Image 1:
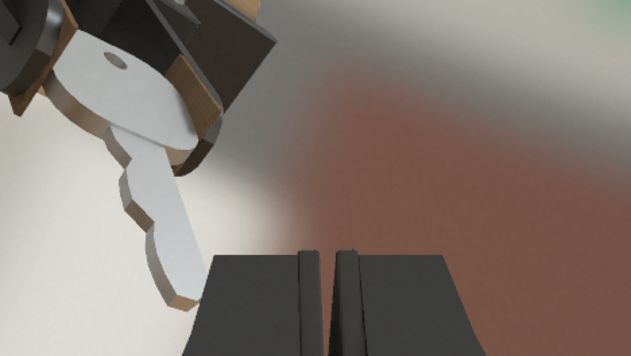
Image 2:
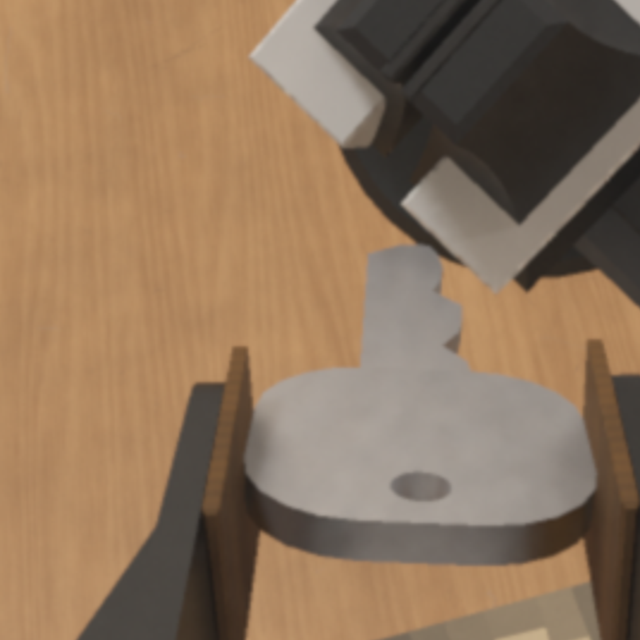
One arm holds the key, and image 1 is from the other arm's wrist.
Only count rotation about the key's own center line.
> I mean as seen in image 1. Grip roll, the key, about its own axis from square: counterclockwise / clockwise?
counterclockwise

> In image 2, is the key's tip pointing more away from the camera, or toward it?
away

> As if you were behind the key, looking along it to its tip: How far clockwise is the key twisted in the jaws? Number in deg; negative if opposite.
4

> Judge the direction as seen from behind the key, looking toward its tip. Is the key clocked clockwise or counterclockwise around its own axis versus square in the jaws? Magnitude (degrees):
4° clockwise

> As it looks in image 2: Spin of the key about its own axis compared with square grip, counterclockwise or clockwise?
clockwise
